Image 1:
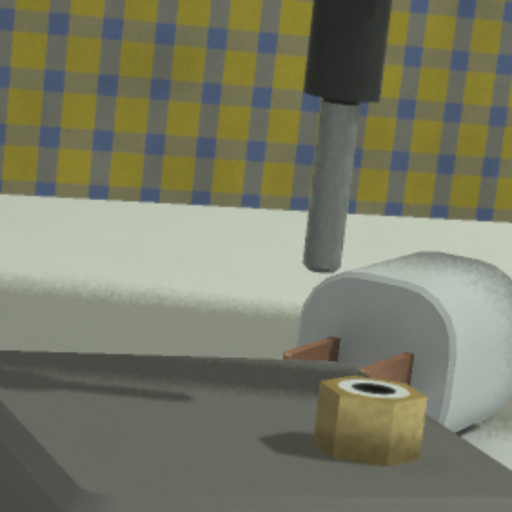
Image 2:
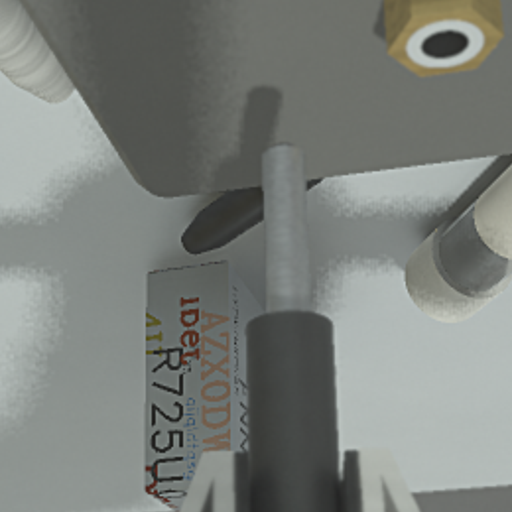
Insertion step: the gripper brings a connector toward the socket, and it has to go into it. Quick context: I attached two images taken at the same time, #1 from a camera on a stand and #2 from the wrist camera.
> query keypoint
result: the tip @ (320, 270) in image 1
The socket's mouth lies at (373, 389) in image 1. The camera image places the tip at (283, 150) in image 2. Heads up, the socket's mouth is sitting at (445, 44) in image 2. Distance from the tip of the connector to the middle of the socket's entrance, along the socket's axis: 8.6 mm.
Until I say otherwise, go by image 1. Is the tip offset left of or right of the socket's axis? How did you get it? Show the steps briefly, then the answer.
Tip at (320, 270), socket at (373, 389)
Gap along the axis ≈ 8.6 mm
Pushed straight in, it lands at (311, 351)
Its miss has a component of 66.4 px left
Scale that way ≈ 9.79 px/mm
Offset = 66.4 / 9.79 = 6.8 mm
Final answer: Left
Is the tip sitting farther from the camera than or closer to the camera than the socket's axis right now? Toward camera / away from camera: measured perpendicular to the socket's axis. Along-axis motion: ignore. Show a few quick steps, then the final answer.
Image 1: tip at (320, 270), socket at (373, 389)
Image 2: tip at (283, 150), socket at (445, 44)
Let g be the gap along the axis, d the offset away from image 1's camera, and s the offset to the right in image 1
s ≈ -6.8 mm
In image 1 it looks 11.5 mm out along the axis: 0.97 g + 0.22 d = 11.5
In image 2 it looks -15.7 mm across the axis (right is positive): -0.92 d + 0.38 s = -15.7
Solving: g = 8.6 mm, d = 14.3 mm
Final answer: Farther
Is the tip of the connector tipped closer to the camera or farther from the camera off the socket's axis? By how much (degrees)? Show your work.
If it were straight, the connector would be seen about 80° from end-on
It's seen about 80° from end-on
Its tail end leans 80 - 80 = 0°
Final answer: 0°
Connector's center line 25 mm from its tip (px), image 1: (349, 26)
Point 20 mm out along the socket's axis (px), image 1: (399, 188)
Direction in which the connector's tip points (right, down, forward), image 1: [-0.13, 0.95, 0.29]
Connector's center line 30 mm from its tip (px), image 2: (293, 456)
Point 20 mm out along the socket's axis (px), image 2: (460, 238)
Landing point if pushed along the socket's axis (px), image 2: (281, 72)
